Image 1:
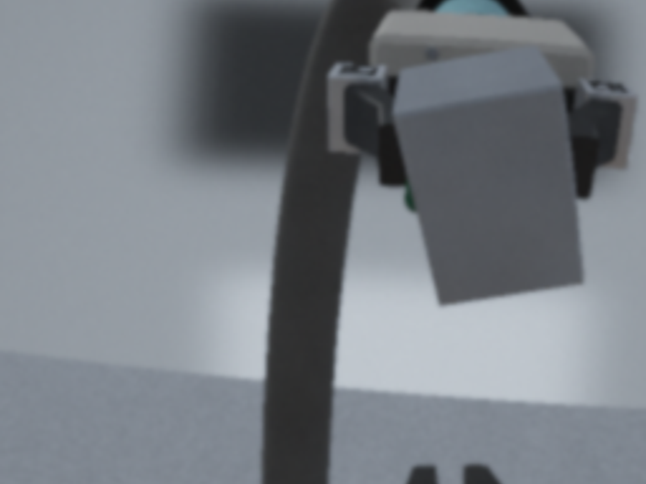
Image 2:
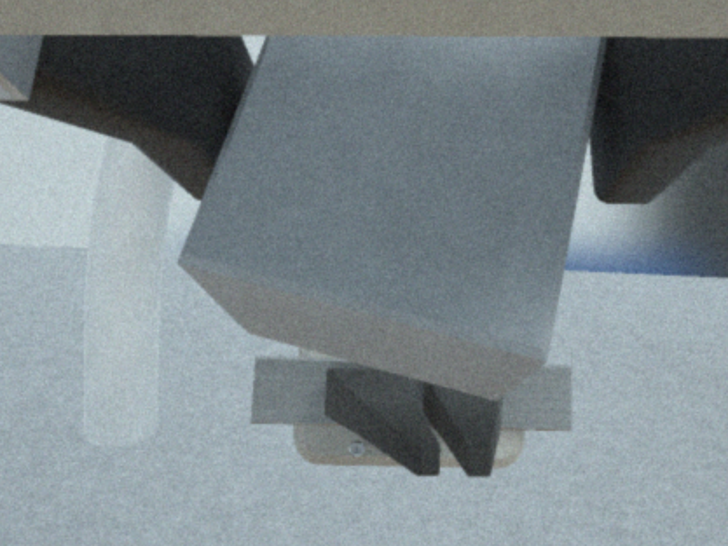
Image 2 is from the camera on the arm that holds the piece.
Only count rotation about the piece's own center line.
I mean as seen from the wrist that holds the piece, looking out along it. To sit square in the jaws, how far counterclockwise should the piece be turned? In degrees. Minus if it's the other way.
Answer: +14

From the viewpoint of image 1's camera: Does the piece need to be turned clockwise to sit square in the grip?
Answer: yes

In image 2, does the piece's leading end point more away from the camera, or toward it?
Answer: away

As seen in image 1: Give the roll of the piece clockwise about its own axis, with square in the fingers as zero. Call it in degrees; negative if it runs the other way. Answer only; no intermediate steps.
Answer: -14
